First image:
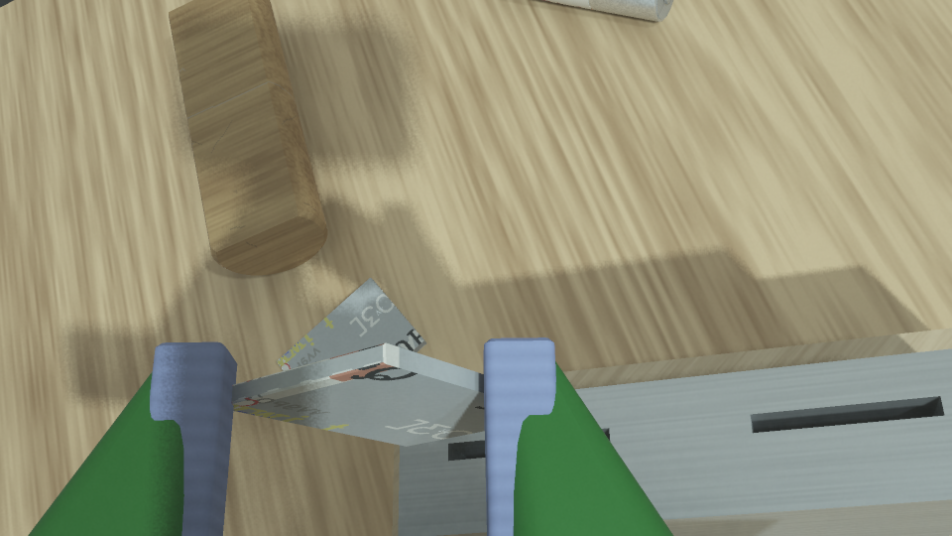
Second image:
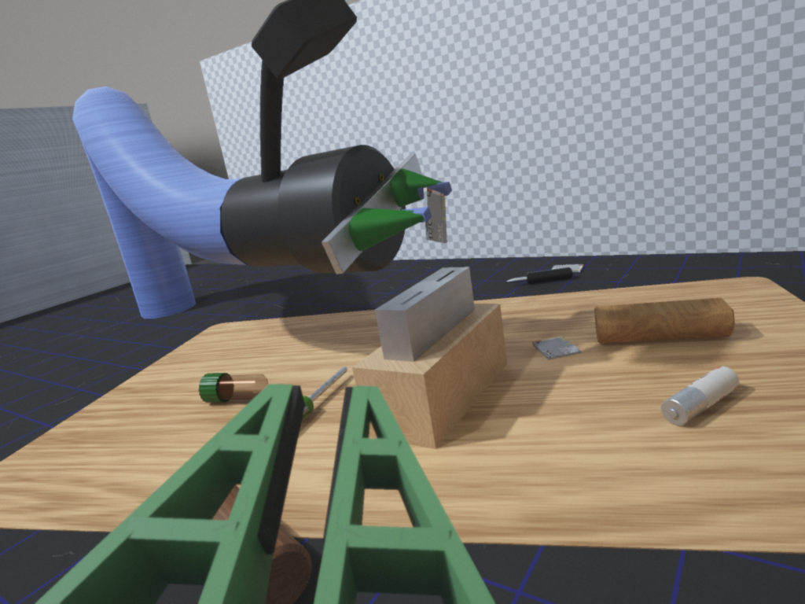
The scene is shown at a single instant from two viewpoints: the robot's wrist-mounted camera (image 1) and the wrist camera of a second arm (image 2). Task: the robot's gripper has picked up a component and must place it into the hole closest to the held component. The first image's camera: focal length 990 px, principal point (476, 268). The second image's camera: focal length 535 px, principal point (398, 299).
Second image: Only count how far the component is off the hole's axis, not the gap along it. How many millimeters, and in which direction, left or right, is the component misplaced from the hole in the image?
2 mm, left
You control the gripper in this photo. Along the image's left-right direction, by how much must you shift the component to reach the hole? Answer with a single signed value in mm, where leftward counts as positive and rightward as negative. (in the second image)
-2 mm
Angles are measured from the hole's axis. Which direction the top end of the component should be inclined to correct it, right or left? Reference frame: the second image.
It should be inclined to the left.
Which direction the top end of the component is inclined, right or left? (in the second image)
It is inclined to the right.
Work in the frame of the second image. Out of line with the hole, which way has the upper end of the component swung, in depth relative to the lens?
Away from the lens
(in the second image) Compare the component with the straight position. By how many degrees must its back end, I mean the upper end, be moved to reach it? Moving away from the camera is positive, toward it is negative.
-18°
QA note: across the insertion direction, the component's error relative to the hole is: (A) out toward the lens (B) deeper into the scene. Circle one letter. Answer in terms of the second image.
B
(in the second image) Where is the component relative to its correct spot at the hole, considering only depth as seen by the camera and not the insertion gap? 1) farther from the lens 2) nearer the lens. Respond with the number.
1
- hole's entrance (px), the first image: (527, 444)
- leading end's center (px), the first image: (480, 424)
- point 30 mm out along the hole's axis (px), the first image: (463, 385)
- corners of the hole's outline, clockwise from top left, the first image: (448, 443), (609, 427), (610, 446), (448, 460)
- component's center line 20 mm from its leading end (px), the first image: (374, 397)
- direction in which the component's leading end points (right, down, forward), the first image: [0.59, 0.27, 0.76]
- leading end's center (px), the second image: (436, 241)
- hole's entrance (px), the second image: (445, 275)
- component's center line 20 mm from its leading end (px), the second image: (435, 210)
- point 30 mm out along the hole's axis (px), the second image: (439, 229)
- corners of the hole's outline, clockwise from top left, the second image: (435, 281), (452, 270), (455, 270), (439, 281)
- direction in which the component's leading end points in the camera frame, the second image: [0.04, 1.00, -0.03]
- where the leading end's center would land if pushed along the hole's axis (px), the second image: (441, 275)
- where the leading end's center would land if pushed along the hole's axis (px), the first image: (526, 463)
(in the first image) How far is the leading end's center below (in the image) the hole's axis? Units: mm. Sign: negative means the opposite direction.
3
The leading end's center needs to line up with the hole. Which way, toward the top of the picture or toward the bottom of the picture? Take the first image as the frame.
up
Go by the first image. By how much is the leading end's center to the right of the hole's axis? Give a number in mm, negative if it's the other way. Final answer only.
0
